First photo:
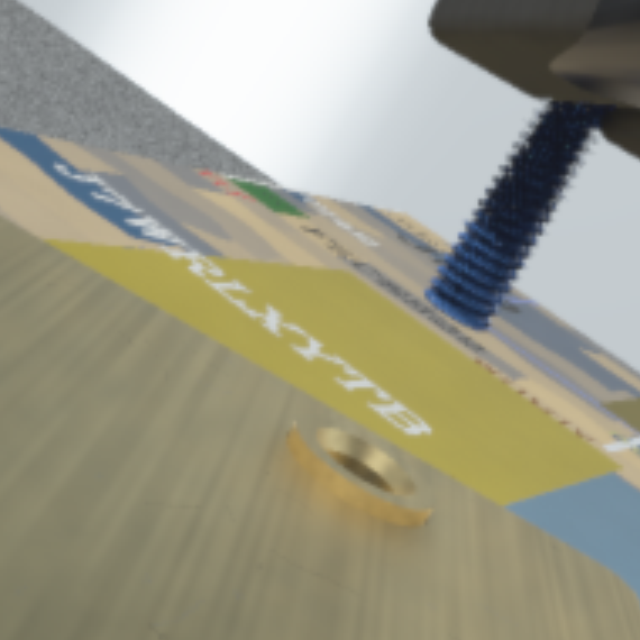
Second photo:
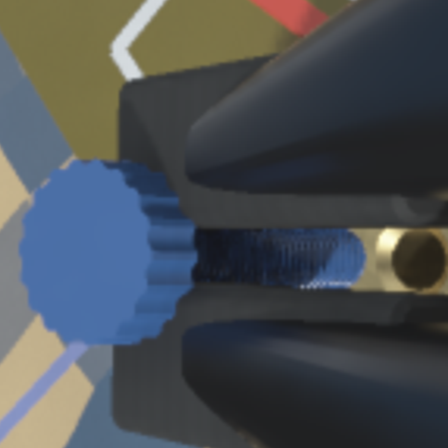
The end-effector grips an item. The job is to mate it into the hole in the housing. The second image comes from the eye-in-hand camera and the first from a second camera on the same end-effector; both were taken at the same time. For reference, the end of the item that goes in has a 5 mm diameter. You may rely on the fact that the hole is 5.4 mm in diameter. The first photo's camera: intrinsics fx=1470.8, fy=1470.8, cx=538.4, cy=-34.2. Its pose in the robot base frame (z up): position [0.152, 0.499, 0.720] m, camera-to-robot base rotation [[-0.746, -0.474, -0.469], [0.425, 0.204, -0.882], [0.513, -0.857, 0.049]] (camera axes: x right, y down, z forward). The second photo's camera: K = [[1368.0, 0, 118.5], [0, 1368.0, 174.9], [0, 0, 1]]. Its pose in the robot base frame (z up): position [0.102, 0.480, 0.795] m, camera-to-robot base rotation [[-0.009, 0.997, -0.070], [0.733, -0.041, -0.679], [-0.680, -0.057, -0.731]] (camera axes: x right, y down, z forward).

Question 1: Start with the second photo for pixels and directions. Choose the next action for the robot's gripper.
It's lined up and straight, so guide it straight in.
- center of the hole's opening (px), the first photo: [366, 461]
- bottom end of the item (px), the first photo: [454, 313]
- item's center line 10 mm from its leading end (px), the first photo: [534, 177]
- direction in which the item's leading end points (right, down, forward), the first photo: [-0.51, 0.86, -0.05]
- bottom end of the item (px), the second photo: [341, 257]
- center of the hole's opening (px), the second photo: [412, 259]
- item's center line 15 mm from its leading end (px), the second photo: [223, 254]
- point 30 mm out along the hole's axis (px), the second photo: [186, 254]
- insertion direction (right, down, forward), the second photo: [0.68, 0.06, 0.73]
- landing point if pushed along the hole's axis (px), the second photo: [412, 259]
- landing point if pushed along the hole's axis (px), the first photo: [366, 461]

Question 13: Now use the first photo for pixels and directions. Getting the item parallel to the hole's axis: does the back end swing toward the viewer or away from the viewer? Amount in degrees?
0°
